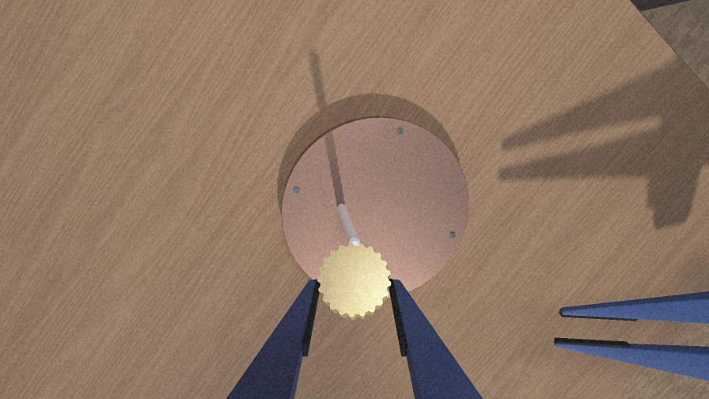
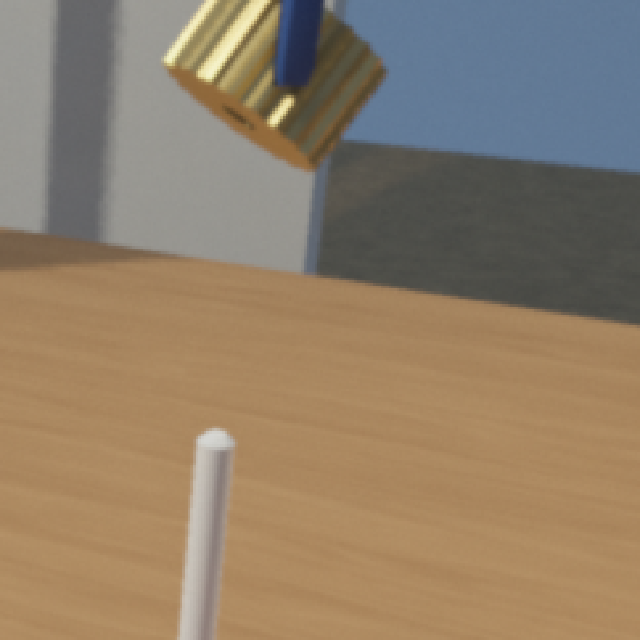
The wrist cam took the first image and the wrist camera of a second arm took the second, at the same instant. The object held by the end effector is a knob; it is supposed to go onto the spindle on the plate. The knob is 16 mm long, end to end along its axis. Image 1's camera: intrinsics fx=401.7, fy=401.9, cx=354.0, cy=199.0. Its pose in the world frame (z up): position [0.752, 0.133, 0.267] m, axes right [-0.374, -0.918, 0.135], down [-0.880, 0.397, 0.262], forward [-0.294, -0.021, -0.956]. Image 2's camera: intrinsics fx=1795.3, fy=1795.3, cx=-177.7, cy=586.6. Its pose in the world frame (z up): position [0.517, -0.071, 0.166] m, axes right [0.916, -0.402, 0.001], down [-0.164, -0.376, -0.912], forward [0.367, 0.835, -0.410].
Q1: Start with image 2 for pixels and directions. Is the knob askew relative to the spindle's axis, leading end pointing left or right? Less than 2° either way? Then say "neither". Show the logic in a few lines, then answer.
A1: Leading end at (238, 117)
10 mm back along its center line: (282, 57)
If it were straight, that would be at (245, 44)
The difference has a component of 38.8 px right
At about 7.32 px/mm, that's 38.8 / 7.32 = 5.3 mm
Its tail end leans asin(5.3 / 10) = 32° that way, so its leading end points left
So: Left
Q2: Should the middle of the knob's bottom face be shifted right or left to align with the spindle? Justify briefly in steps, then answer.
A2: Leading end at (238, 117), spindle at (216, 433)
Gap along the axis ≈ 45.1 mm
Pushed straight on, it lands at (209, 420)
Its miss has a component of 8.6 px left
Scale that way ≈ 6.79 px/mm
Offset = 8.6 / 6.79 = 1.3 mm
So: Right
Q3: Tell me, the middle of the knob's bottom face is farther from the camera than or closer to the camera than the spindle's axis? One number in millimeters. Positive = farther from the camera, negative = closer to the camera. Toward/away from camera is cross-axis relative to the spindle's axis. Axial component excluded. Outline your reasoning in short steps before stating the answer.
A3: Image 2: leading end at (238, 117), spindle at (216, 433)
Image 1: leading end at (355, 285), spindle at (354, 243)
Let g be the gap along the axis, d the offset away from image 2's camera, and s the offset to the right in image 2
s ≈ -1.3 mm
In image 2 it looks 44.7 mm out along the axis: 0.95 g + 0.32 d = 44.7
In image 1 it looks -5.7 mm across the axis (right is positive): -0.83 d + 0.55 s = -5.7
Solving: g = 45.0 mm, d = 6.0 mm
So: 6.0
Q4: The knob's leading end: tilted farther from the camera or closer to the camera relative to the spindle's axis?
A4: Closer
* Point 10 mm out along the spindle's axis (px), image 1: (357, 251)
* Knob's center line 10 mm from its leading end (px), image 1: (354, 281)
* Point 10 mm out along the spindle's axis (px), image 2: (223, 368)
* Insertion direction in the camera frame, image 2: [0.00, 0.91, 0.41]
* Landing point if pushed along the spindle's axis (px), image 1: (342, 243)
